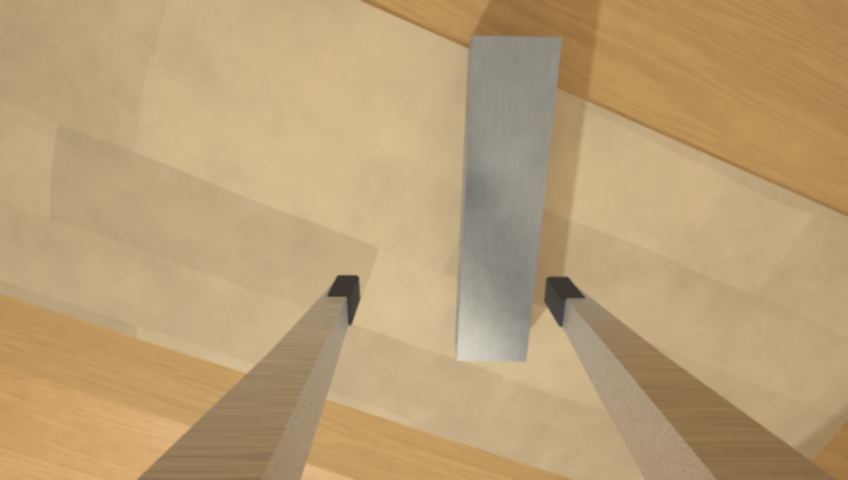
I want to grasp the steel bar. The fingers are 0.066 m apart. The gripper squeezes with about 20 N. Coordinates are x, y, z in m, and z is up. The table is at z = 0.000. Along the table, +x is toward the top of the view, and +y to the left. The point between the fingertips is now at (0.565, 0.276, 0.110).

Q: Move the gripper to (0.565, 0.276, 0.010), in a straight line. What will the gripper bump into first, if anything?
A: The steel bar

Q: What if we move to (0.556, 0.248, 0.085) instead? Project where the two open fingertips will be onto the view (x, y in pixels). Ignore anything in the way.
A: (436, 282) and (594, 283)

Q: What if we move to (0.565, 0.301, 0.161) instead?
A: (219, 380) and (496, 382)

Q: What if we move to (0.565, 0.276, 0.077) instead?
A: (371, 256) and (524, 257)
